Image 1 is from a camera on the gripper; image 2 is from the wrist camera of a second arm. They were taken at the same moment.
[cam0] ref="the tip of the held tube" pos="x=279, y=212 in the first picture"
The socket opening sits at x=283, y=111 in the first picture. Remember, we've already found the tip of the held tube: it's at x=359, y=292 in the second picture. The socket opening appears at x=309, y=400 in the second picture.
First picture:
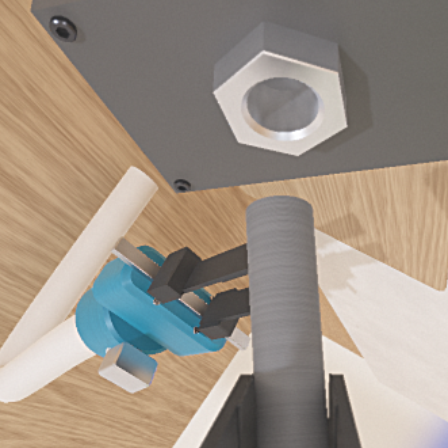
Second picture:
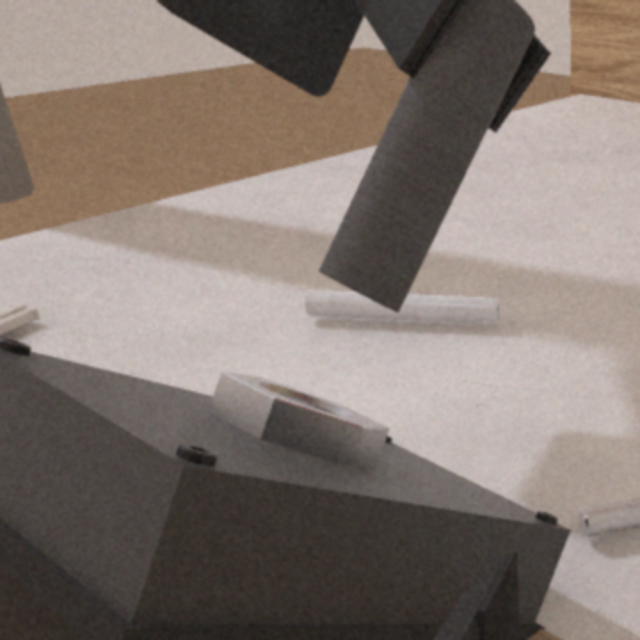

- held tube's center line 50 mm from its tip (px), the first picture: x=289, y=378
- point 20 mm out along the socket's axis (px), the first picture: x=282, y=170
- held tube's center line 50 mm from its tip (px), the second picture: x=452, y=97
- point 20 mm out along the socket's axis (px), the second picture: x=336, y=324
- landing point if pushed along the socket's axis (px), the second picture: x=319, y=407
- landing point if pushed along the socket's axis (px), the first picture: x=281, y=128
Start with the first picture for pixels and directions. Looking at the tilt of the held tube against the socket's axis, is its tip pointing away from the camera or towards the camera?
towards
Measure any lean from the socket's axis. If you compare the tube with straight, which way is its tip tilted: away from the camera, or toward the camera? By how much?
Toward the camera, 5 degrees
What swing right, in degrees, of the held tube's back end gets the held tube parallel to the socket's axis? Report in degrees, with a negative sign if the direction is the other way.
-4
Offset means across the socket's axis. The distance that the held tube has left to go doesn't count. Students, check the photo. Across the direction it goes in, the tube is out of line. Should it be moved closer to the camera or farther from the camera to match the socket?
Closer
